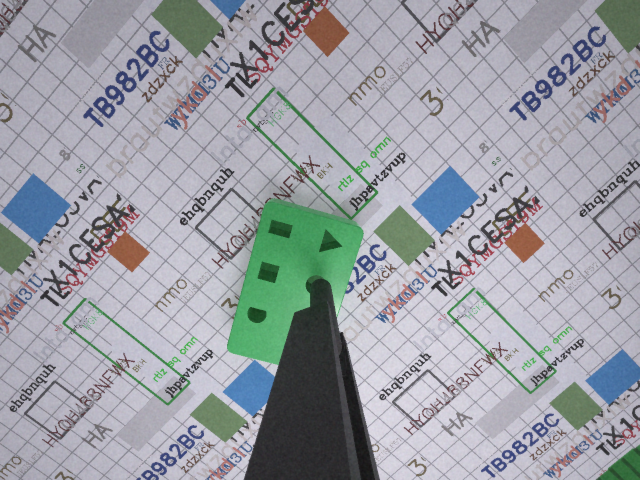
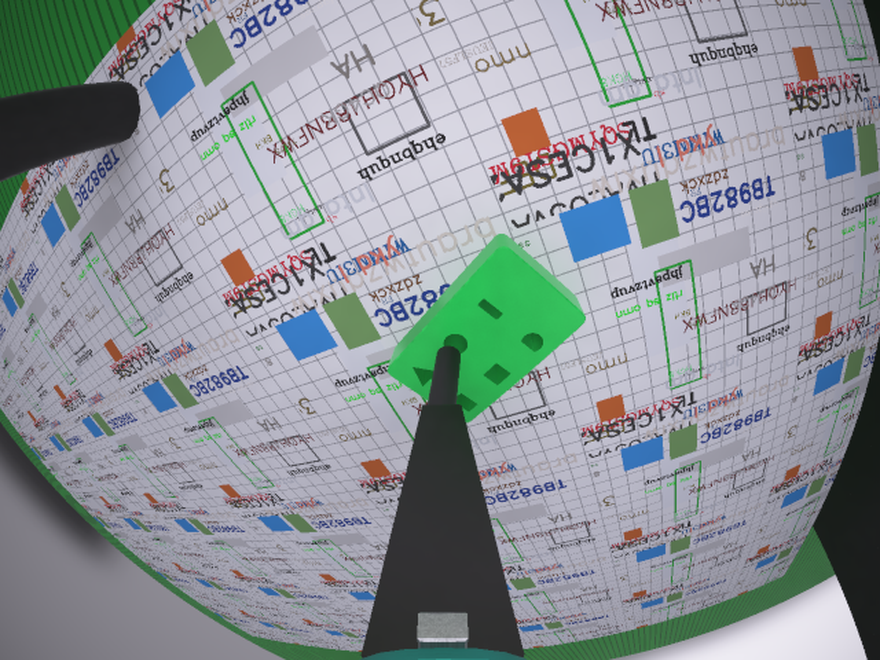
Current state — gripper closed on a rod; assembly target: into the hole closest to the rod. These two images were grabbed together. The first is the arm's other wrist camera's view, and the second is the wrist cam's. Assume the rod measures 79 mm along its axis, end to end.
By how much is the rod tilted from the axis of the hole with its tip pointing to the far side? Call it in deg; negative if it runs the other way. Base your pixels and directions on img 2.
0

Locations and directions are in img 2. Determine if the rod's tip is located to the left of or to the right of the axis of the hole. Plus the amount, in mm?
left, 3.3 mm

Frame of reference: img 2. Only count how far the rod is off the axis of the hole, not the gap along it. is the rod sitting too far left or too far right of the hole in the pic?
too far left
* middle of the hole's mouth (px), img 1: (316, 285)
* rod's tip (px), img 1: (320, 289)
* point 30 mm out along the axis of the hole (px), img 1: (316, 301)
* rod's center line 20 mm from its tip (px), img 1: (321, 299)
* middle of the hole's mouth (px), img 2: (455, 344)
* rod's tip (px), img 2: (448, 356)
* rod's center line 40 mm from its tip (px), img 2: (442, 399)
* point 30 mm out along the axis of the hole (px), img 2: (452, 373)
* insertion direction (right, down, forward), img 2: [0.09, -0.50, 0.86]
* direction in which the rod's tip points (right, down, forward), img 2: [0.09, -0.50, 0.86]
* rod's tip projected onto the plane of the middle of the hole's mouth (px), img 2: (450, 344)
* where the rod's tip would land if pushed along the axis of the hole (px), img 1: (320, 282)
